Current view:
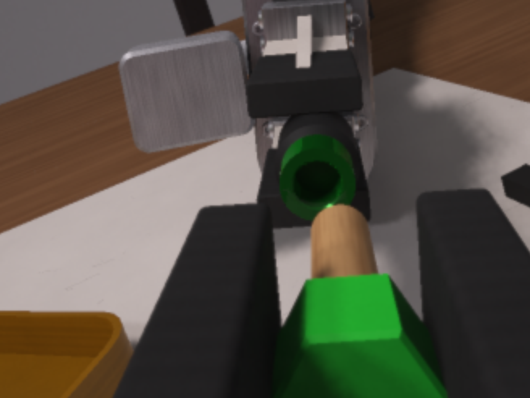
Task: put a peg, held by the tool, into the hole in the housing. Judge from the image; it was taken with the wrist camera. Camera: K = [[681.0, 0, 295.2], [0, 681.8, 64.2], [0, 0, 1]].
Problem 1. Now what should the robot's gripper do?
Move the peg 3 mm left and 4 mm to the far side. Then slide it straight in.
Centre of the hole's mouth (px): [317, 185]
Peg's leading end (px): [340, 232]
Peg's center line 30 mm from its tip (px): [354, 361]
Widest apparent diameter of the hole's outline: 49 px
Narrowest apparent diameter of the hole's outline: 46 px
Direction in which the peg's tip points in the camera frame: [0.02, -0.16, 0.99]
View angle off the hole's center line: 20 deg
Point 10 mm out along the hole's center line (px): [317, 205]
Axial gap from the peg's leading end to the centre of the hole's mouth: 29 mm
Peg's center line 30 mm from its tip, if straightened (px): [352, 365]
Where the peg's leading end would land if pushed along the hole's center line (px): [333, 164]
